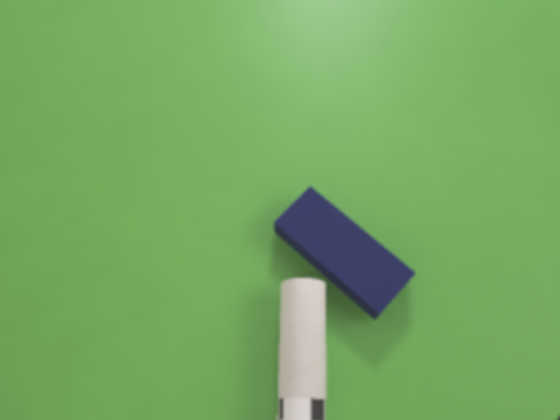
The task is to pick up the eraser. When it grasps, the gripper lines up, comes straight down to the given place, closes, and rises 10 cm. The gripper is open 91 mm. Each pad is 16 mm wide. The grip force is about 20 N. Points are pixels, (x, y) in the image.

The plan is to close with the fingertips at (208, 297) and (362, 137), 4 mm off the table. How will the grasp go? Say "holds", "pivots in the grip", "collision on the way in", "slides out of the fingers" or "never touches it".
holds
